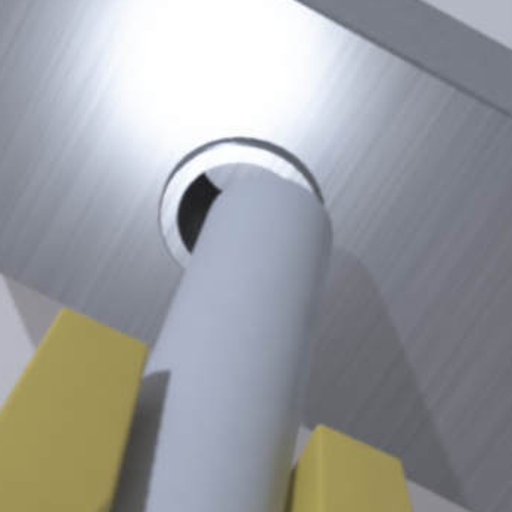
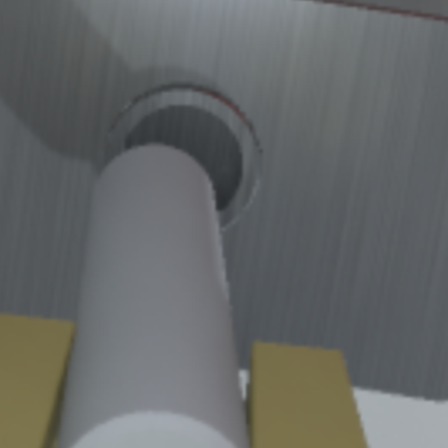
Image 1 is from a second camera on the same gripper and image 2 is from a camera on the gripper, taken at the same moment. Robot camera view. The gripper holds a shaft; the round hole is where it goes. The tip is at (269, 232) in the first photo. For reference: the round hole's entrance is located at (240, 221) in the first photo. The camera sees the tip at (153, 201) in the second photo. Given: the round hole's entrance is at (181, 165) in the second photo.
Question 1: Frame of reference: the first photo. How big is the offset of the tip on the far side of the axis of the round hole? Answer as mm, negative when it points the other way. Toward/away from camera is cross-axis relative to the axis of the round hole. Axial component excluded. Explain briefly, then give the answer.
The first photo: tip at (269, 232), round hole at (240, 221)
The second photo: tip at (153, 201), round hole at (181, 165)
Let g be the gap along the axis, d the offset away from the first photo's camera, and s the offset to the right in the first photo
s ≈ 4.0 mm
In the first photo it looks 0.6 mm out along the axis: 0.44 g + 0.9 d - 0.02 s = 0.6
In the second photo it looks 5.3 mm out along the axis: 0.25 g - 0.91 d + 0.33 s = 5.3
Solving: g = 6.7 mm, d = -2.5 mm
So: -2.5

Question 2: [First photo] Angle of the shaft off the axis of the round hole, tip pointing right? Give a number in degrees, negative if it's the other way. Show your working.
Tip at (269, 232)
50 mm back along its center line: (209, 441)
If it were straight, that would be at (234, 461)
The difference has a component of 28.5 px left
At about 10.51 px/mm, that's 28.5 / 10.51 = 2.7 mm
Its back end leans asin(2.7 / 50) = 3° that way, so its tip points right
So: 3

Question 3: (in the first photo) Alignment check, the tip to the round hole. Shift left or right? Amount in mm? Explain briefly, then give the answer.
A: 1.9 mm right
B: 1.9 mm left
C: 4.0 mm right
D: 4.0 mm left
Tip at (269, 232), round hole at (240, 221)
Gap along the axis ≈ 6.9 mm
Pushed straight in, it lands at (273, 209)
Its miss has a component of 30.4 px right
Scale that way ≈ 7.6 px/mm
Offset = 30.4 / 7.6 = 4.0 mm
So: D

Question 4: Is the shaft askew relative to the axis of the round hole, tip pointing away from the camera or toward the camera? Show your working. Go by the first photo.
If it were straight, the shaft would be seen about 26° from end-on
It's seen about 24° from end-on
Its back end leans 26 - 24 = 2° toward the camera, so its tip points away from the camera
So: Away

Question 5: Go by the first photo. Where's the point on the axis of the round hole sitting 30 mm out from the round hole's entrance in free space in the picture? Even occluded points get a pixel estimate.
(217, 335)

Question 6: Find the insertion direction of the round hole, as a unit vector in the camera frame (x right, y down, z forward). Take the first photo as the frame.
[0.09, -0.38, 0.92]

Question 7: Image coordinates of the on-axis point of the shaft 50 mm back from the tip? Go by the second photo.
(153, 351)

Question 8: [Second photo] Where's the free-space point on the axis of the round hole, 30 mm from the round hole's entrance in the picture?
(171, 229)

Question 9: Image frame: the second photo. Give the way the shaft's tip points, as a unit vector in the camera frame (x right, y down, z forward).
[-0.02, -0.23, 0.97]

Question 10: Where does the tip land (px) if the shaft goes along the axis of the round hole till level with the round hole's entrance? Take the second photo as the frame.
(156, 187)

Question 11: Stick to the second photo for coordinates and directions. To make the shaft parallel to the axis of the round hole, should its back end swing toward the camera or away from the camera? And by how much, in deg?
Toward, 1°

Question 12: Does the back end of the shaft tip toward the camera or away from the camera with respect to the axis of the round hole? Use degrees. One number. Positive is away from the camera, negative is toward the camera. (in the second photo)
1
